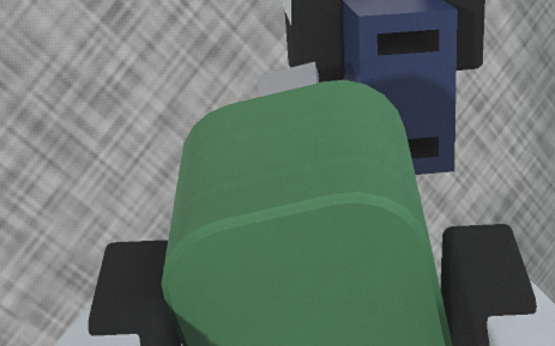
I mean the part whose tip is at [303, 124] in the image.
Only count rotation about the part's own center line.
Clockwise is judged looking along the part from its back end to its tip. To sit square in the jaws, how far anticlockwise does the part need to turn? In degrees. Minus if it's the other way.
-11.7

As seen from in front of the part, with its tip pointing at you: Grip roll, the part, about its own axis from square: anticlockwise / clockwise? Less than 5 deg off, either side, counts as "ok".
clockwise

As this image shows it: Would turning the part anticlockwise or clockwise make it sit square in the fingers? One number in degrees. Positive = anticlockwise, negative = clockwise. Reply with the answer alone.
-11.7
